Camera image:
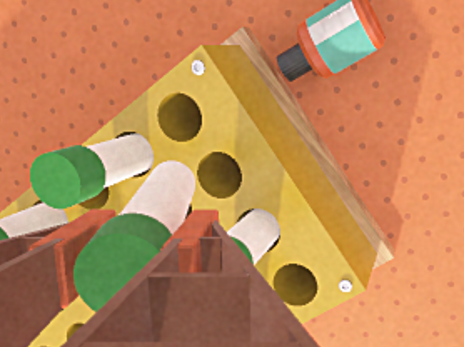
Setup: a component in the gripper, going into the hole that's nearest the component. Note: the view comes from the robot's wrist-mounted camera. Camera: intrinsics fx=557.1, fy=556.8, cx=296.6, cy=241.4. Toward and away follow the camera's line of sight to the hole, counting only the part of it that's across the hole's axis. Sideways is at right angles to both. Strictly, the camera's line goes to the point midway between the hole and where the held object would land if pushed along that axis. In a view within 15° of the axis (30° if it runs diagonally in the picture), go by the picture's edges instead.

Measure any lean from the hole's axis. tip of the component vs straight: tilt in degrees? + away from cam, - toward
+18°
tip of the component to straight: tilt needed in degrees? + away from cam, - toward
-18°
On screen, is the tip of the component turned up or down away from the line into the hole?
up
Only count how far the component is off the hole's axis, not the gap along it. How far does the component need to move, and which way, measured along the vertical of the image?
5.4 mm toward the bottom
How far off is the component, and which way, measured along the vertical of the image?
5.4 mm toward the top
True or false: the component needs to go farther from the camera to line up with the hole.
False
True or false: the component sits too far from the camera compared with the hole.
True
